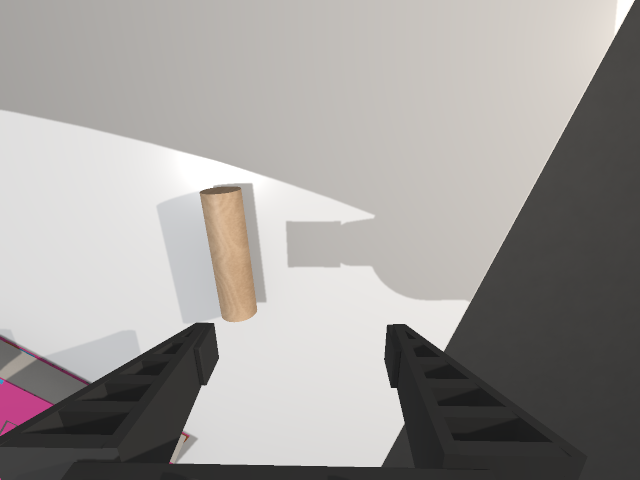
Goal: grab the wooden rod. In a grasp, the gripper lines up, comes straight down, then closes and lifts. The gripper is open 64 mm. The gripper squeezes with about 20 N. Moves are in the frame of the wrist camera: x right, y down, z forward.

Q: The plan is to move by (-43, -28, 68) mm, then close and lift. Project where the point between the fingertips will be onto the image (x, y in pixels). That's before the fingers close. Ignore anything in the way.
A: (235, 258)

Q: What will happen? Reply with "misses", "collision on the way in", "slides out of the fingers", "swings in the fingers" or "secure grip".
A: secure grip
